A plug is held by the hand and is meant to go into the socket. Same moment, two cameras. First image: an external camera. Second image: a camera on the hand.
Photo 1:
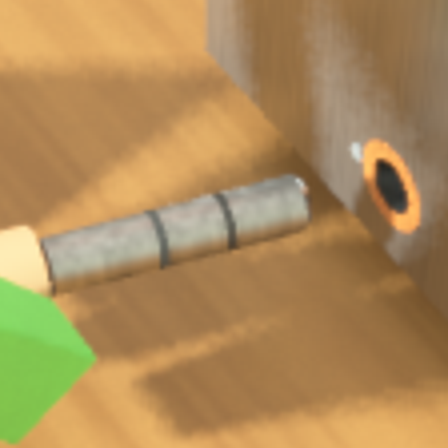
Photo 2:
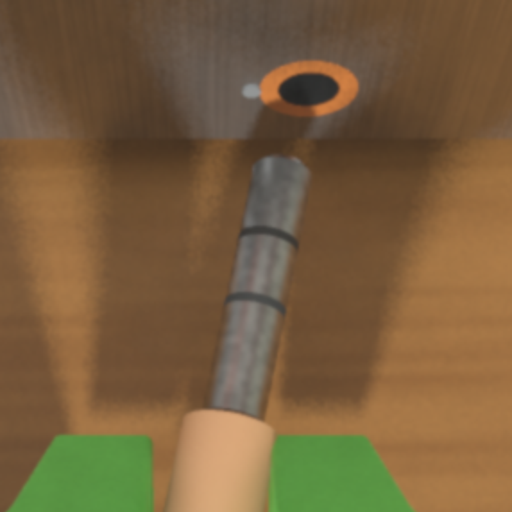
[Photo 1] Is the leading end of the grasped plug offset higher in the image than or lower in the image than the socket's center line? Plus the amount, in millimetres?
higher, 2.4 mm
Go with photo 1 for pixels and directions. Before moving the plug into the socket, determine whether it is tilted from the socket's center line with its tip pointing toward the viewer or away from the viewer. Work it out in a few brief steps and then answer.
If it were straight, the plug would be seen about 66° from end-on
It's seen about 72° from end-on
Its tail end leans 72 - 66 = 6° away from the viewer, so its tip points toward the viewer
So: toward
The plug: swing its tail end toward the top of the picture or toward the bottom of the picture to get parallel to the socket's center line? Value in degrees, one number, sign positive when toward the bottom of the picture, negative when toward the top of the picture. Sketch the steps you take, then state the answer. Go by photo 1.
Tip at (304, 201)
30 mm back along its center line: (36, 269)
If it were straight, that would be at (60, 310)
The difference has a component of 46.7 px toward the top of the picture
At about 9.67 px/mm, that's 46.7 / 9.67 = 4.8 mm
Its tail end leans asin(4.8 / 30) = 9° that way, so its tip points toward the bottom of the picture
So: 9
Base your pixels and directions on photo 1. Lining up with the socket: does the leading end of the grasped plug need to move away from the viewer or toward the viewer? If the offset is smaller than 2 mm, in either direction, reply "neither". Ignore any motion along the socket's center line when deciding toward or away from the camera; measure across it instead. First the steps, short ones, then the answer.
Photo 1: tip at (304, 201), socket at (391, 186)
Photo 2: tip at (284, 165), socket at (308, 89)
Let g be the gap along the axis, d the offset away from photo 1's camera, and s the offset downward in photo 1
s ≈ -2.4 mm
In photo 1 it looks 9.1 mm out along the axis: 0.9 g + 0.44 d = 9.1
In photo 2 it looks -2.8 mm across the axis (right is positive): -0.66 d + 0.75 s = -2.8
Solving: g = 9.4 mm, d = 1.5 mm
So: neither
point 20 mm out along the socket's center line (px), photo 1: (234, 256)
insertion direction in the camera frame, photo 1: [0.84, -0.36, 0.41]
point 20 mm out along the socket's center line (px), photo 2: (312, 257)
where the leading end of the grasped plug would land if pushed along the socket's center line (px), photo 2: (282, 88)
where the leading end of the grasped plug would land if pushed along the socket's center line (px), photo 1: (376, 169)
